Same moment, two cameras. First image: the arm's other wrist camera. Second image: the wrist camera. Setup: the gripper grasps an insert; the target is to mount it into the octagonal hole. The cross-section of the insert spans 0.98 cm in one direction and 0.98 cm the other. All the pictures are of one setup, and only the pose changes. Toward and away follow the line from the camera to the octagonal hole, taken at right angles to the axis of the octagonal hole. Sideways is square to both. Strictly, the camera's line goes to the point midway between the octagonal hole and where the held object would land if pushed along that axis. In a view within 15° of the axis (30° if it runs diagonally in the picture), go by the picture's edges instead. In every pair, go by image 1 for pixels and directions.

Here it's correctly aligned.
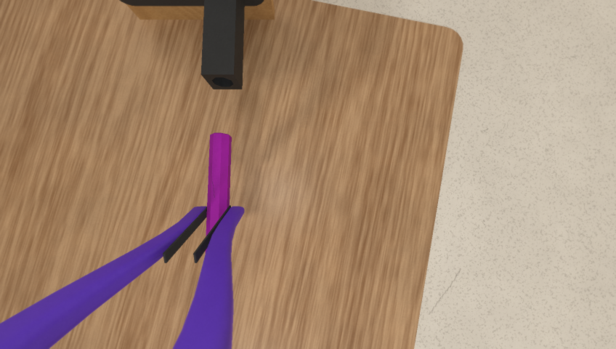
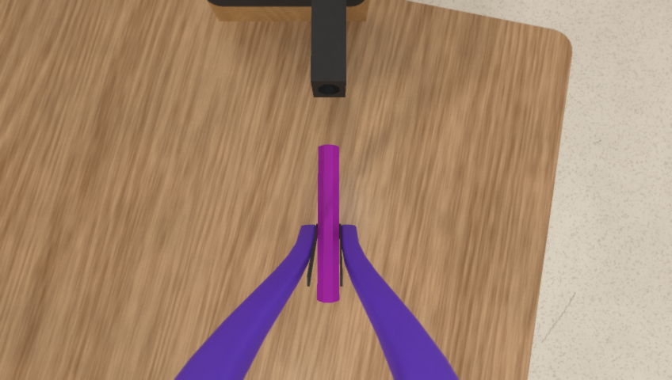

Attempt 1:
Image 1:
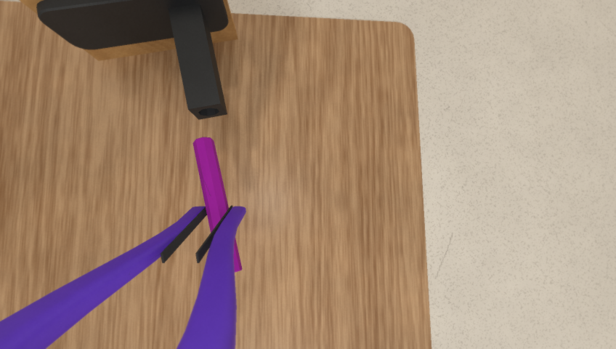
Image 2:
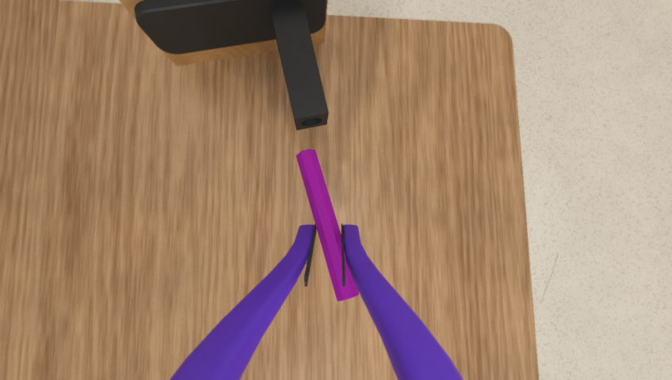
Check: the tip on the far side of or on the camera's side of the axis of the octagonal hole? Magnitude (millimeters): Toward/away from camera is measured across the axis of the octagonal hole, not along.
far side, 2 mm

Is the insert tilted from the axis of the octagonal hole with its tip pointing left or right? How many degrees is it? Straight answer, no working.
left, 1°
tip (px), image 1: (203, 141)
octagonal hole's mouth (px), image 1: (209, 112)
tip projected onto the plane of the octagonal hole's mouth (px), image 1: (198, 114)
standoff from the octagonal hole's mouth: 15 mm

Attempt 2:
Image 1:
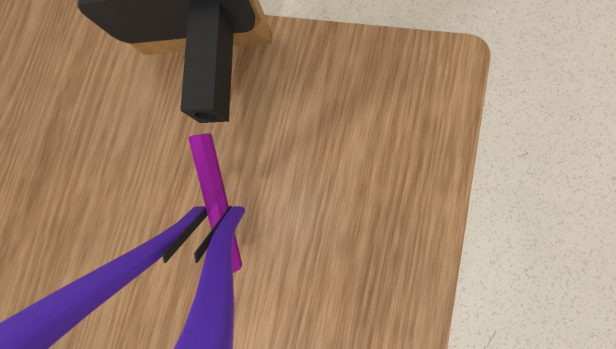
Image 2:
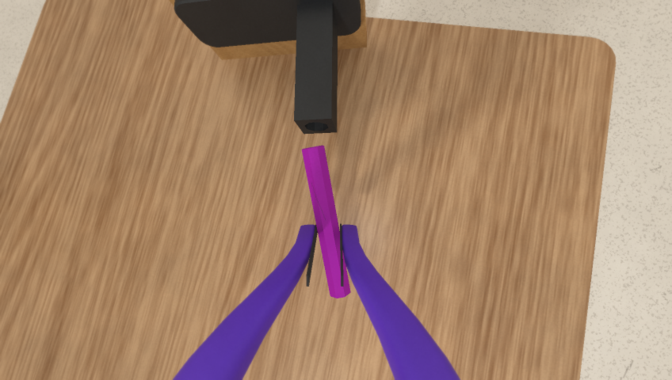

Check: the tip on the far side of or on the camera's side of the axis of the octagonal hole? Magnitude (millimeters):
camera's side, 2 mm

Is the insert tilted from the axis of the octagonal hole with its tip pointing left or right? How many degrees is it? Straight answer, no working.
left, 16°
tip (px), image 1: (199, 135)
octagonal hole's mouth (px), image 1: (205, 116)
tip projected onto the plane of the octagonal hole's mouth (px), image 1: (201, 114)
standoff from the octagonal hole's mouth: 10 mm

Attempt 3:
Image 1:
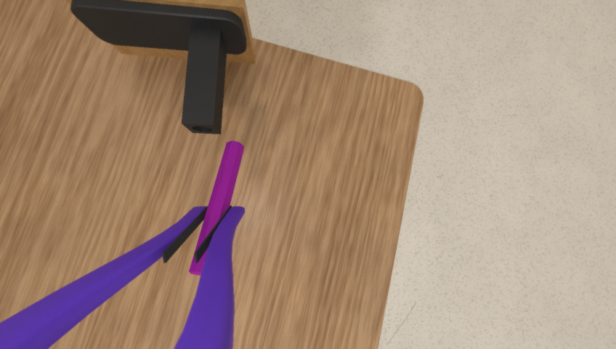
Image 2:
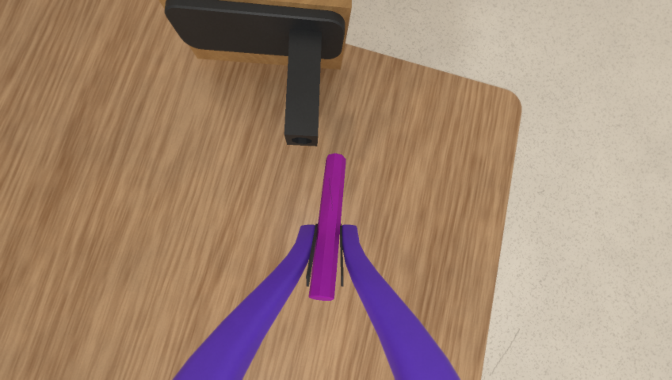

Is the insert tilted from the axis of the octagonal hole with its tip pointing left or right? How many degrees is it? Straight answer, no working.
right, 10°
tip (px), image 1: (235, 145)
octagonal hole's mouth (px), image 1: (202, 129)
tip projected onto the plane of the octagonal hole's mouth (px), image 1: (236, 132)
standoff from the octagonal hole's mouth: 8 mm
